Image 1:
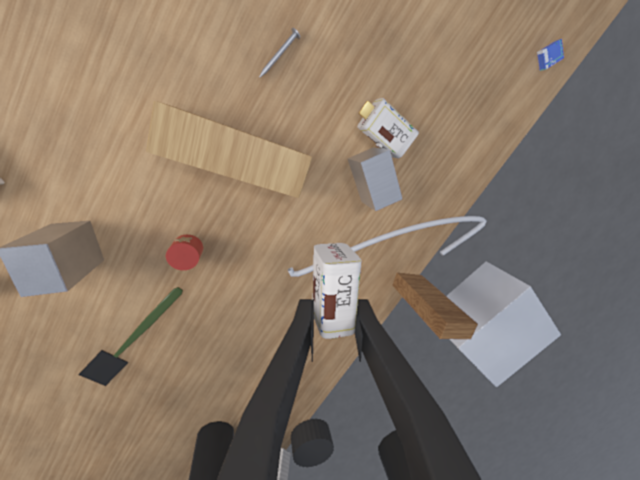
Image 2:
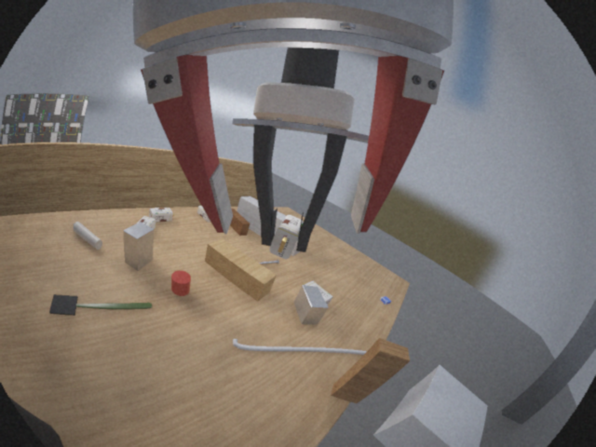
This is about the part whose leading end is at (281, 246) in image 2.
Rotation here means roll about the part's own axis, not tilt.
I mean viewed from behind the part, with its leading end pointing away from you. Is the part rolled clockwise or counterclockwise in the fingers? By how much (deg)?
counterclockwise, 14 deg
